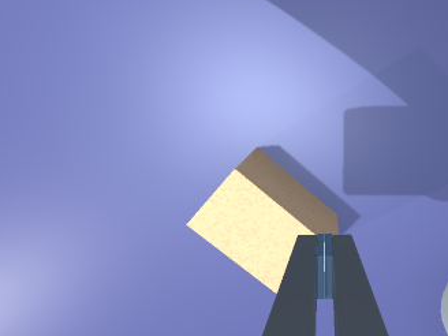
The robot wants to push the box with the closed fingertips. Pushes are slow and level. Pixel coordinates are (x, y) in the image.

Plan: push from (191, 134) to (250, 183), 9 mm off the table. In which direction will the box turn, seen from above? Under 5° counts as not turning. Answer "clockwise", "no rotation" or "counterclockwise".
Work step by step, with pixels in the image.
In the image, it goes mostly right.
The center of mass is at (272, 218). Projected to the push's height, it's at (277, 206).
The push's line passes through the center of mass.
Pushing right, through the center of mass, slides it with almost no turn.
Answer: no rotation
